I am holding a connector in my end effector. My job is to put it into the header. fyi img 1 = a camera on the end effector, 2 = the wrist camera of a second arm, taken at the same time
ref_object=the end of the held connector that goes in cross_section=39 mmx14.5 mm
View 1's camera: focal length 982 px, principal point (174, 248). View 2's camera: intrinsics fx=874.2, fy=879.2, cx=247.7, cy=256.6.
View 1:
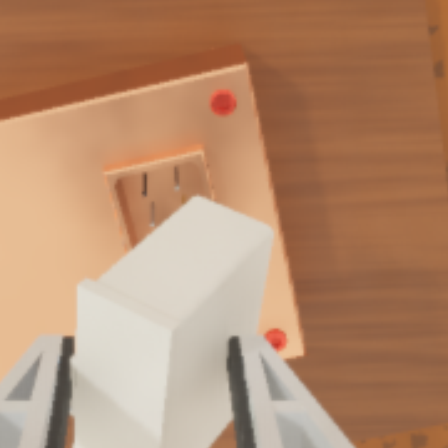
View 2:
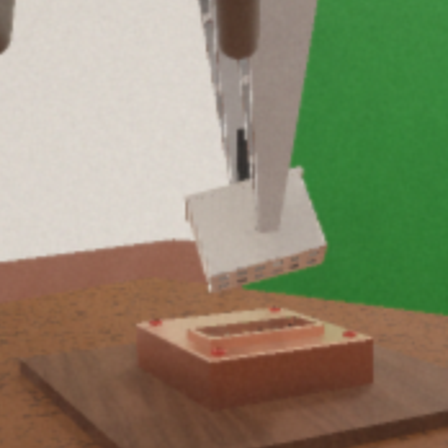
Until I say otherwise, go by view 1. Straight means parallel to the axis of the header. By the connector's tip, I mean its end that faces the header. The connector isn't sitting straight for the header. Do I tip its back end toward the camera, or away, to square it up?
Toward
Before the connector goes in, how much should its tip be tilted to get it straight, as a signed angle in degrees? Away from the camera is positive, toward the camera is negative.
+7°
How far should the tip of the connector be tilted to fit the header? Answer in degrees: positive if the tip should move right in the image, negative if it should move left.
-34°
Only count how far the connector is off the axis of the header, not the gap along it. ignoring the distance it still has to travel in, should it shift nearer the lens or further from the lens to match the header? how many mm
further from the lens, 2.1 mm
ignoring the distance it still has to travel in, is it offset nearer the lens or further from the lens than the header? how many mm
nearer the lens, 2.1 mm
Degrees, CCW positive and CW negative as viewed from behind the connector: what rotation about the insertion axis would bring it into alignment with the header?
21°
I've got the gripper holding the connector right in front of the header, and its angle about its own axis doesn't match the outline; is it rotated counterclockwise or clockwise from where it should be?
It's rotated 21° clockwise from where it should be.
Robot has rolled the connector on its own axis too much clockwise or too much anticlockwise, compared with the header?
clockwise
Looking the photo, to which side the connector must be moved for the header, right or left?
Left
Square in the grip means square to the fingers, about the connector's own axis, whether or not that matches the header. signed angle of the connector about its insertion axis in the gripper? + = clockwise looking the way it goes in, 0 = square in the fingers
+4°
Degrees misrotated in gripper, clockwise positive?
+4°
